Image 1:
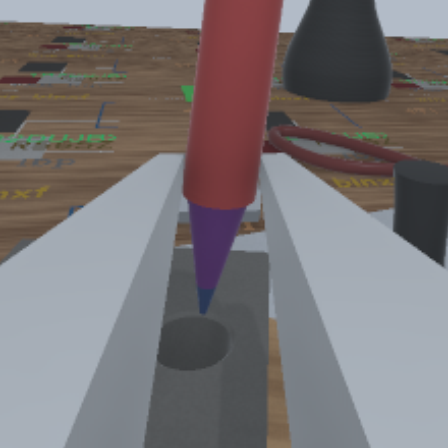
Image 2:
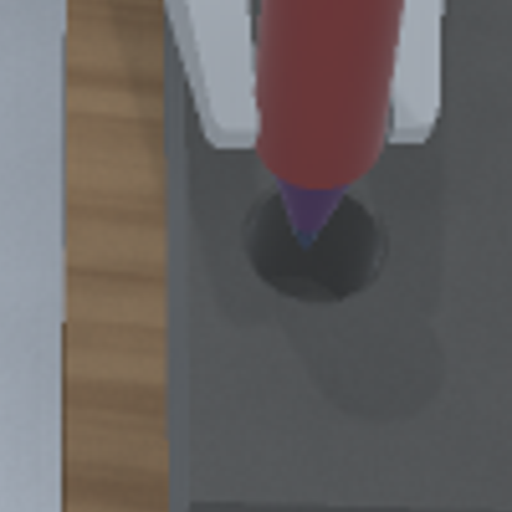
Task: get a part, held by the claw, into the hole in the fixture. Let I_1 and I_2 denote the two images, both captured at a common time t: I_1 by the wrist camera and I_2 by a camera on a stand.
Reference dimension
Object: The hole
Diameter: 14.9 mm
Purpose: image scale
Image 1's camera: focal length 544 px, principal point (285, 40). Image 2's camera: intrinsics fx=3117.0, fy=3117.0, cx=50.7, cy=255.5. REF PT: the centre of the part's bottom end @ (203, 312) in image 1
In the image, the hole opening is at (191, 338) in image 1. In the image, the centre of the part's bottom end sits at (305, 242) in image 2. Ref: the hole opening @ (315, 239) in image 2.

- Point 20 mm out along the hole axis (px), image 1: (196, 237)
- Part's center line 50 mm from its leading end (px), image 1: (237, 54)
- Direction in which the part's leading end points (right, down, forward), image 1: [-0.14, 0.98, 0.13]
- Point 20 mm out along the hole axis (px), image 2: (339, 149)
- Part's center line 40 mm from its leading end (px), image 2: (326, 49)
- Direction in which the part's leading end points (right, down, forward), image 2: [0.02, 0.47, 0.88]
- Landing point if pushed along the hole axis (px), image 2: (301, 258)
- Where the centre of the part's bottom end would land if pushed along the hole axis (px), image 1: (202, 329)

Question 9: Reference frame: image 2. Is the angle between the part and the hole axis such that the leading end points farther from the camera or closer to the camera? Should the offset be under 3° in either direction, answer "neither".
neither

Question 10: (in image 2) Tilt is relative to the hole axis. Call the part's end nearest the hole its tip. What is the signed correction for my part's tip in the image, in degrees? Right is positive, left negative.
-4°

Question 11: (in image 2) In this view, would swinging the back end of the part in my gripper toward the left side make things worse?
Yes

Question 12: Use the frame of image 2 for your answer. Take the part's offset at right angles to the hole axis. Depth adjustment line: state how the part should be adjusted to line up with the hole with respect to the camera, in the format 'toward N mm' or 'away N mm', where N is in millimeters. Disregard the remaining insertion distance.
away 3 mm
